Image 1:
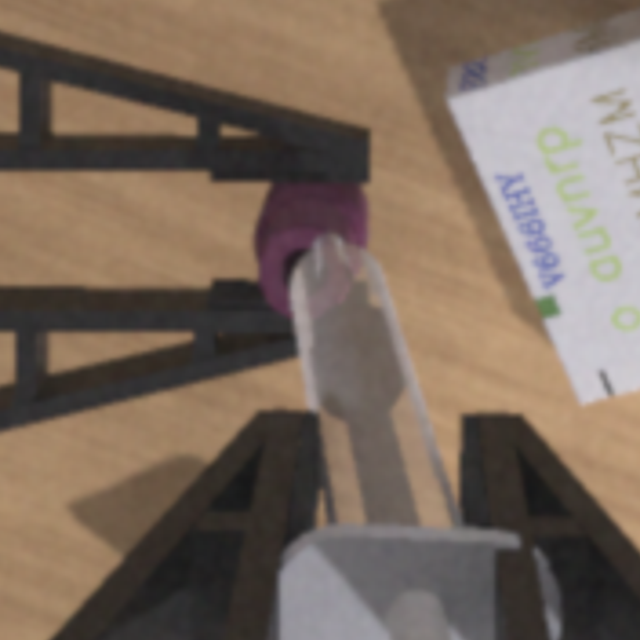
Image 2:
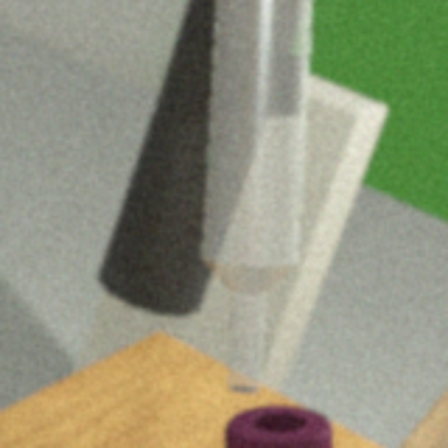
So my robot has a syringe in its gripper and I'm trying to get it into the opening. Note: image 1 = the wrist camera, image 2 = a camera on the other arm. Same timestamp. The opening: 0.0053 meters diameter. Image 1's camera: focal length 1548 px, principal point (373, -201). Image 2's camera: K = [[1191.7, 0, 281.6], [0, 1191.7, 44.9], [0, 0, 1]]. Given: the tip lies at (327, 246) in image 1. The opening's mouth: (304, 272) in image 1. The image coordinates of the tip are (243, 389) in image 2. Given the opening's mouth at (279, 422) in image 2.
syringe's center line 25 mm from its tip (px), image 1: (349, 339)
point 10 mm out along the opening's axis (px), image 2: (279, 318)
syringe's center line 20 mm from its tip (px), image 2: (254, 183)
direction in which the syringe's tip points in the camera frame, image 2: [-0.05, 1.00, -0.08]
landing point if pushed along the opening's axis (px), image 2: (243, 412)
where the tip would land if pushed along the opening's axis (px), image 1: (328, 240)
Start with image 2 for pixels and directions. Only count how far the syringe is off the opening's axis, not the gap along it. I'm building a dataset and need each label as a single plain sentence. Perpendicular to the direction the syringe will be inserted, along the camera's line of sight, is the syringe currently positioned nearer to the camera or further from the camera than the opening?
It is positioned further from the camera.
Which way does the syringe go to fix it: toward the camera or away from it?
Toward the camera, 3 mm.
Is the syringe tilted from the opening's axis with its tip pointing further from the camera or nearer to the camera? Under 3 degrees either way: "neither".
nearer
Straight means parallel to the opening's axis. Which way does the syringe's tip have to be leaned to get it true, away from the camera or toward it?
Away
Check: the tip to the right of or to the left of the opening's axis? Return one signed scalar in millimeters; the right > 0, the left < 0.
-3
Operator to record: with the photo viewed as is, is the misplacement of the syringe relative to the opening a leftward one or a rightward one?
Leftward
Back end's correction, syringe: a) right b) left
b
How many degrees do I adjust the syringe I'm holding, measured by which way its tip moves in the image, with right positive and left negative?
2.8°
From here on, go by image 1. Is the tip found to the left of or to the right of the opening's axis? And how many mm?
2 mm right
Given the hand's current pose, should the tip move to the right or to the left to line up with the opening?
left
